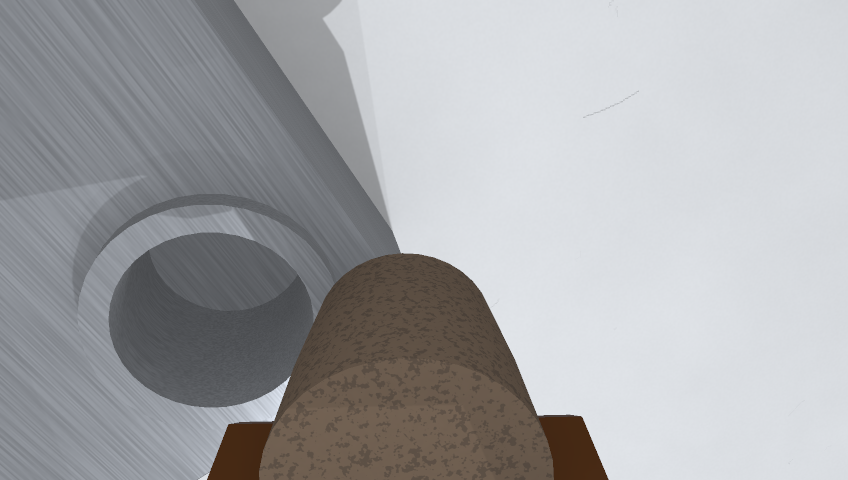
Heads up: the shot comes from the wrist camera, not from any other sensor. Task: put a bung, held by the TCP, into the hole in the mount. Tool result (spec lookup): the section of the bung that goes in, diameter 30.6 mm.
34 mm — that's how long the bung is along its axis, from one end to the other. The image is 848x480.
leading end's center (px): [404, 334]
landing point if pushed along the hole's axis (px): [398, 313]
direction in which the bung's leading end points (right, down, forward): [-0.03, -0.36, 0.93]

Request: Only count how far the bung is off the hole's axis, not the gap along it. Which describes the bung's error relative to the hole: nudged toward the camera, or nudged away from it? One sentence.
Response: It's nudged away from the camera.

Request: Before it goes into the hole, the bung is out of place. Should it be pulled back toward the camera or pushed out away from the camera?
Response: Pulled back
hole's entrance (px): [213, 324]
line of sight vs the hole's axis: 28.8°
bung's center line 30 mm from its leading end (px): [406, 460]

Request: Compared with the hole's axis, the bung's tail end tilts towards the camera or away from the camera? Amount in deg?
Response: towards, 1.0°

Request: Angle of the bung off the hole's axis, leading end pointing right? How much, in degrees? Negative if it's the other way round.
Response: +8.4

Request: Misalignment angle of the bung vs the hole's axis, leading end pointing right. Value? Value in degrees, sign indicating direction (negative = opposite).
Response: +8.4
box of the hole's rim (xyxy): [108, 232, 313, 407]
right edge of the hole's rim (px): [313, 316]
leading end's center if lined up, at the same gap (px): [209, 347]
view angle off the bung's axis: 28.8°
